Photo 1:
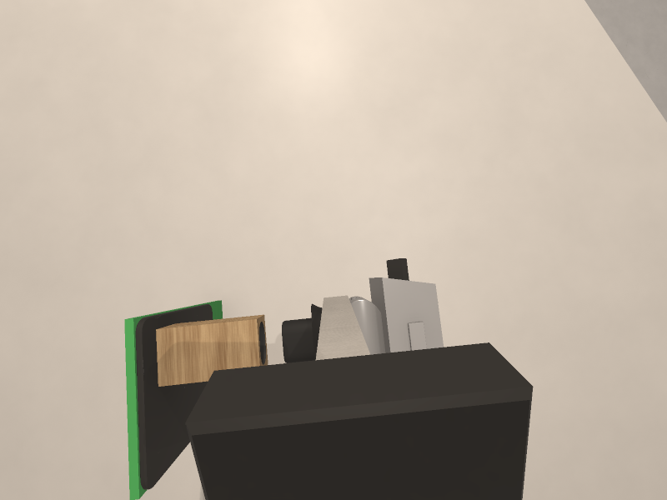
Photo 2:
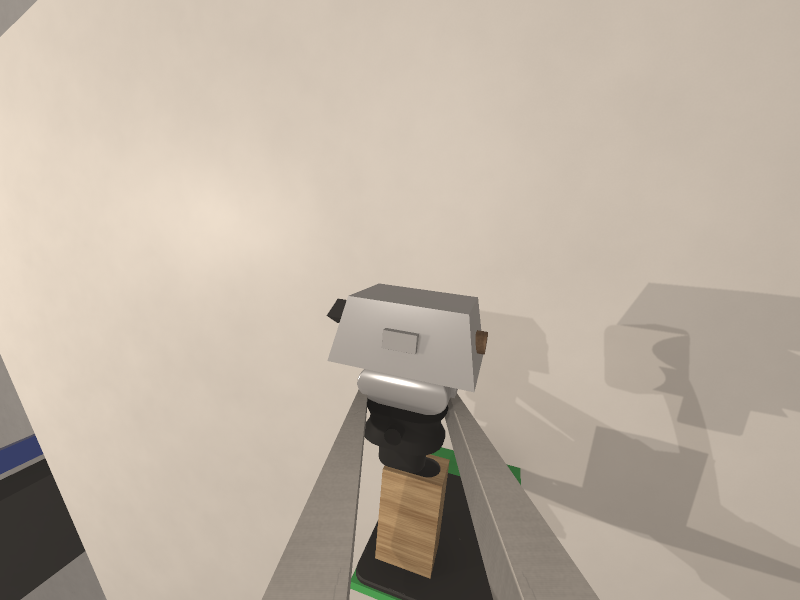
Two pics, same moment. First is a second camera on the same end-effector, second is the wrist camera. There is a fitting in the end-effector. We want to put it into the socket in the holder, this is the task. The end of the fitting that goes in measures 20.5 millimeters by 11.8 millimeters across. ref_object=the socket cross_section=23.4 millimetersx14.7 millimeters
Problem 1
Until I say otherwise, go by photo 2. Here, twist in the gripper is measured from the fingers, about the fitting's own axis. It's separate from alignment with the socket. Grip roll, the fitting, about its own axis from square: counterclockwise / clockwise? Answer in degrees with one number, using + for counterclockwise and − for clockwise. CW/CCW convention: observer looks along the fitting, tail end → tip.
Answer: -20
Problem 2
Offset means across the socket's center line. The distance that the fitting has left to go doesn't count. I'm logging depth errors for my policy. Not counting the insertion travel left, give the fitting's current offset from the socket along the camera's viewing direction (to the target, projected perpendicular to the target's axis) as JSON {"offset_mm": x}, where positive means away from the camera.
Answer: {"offset_mm": -19.1}
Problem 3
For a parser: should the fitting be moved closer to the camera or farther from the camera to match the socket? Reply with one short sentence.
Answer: It should be moved farther from the camera.
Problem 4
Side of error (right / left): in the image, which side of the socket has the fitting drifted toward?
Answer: Left
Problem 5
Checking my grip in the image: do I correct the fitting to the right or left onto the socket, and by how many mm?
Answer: Right, 7.3 mm
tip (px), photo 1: (284, 342)
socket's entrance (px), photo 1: (262, 342)
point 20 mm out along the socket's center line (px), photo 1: (298, 339)
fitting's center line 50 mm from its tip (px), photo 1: (384, 331)
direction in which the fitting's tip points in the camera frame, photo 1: [-0.99, 0.09, -0.04]
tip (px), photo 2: (401, 461)
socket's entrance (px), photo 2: (417, 464)
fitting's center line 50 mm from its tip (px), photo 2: (411, 352)
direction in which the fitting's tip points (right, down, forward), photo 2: [-0.08, 0.97, 0.22]
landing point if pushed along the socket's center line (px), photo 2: (398, 490)
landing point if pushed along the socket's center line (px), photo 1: (253, 345)
